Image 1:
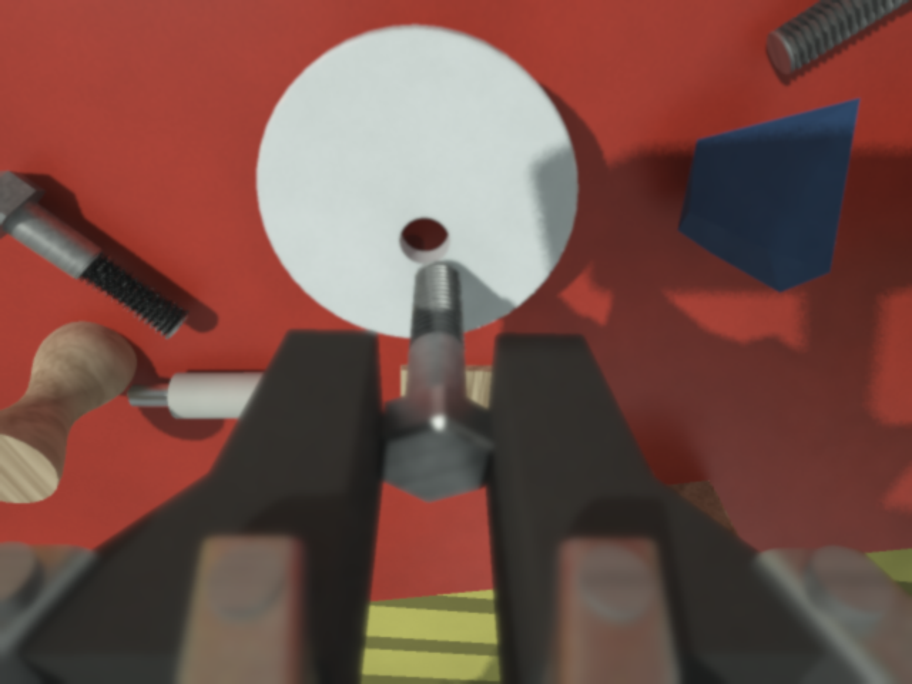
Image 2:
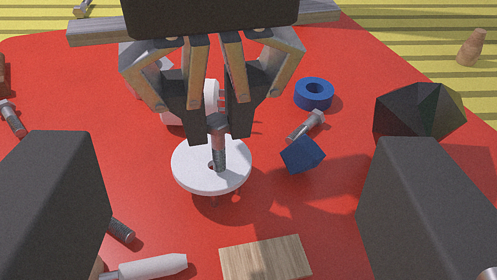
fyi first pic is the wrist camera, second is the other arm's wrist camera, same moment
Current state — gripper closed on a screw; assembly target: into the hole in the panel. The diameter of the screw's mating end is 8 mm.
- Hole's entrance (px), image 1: [424, 241]
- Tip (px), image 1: [438, 280]
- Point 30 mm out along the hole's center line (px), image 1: [421, 347]
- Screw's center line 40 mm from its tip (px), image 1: [434, 466]
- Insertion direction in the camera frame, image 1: [-0.03, -0.58, 0.82]
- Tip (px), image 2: [219, 168]
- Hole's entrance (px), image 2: [214, 164]
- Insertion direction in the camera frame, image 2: [-0.03, 0.71, 0.70]
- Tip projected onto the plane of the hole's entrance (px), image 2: [219, 171]
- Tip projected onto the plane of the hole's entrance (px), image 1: [437, 272]
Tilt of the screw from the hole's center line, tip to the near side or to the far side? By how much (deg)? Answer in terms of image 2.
Far side, 2°
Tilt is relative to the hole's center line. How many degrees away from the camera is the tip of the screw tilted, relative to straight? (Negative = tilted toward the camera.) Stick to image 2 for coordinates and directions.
2°
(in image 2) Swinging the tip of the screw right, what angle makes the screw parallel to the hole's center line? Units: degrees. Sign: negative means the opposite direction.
-1
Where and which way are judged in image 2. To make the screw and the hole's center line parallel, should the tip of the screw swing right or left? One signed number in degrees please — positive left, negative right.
+1
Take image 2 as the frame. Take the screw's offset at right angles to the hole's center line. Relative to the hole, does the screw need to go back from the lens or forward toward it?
Back from the lens, 5.4 mm.
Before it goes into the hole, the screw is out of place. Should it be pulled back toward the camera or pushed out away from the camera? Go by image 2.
Pushed out
